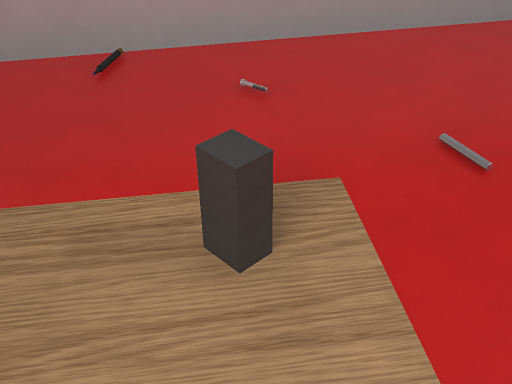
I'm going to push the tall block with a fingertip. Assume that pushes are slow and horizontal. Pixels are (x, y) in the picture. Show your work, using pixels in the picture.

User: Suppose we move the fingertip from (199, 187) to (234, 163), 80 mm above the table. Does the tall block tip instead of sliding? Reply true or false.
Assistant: Center of mass: (236, 201)
The push is 80 mm up, and the edge of the base is 18 mm past the center of mass.
Tipping takes table friction over about 0.2, and most tables have more.
Answer: true
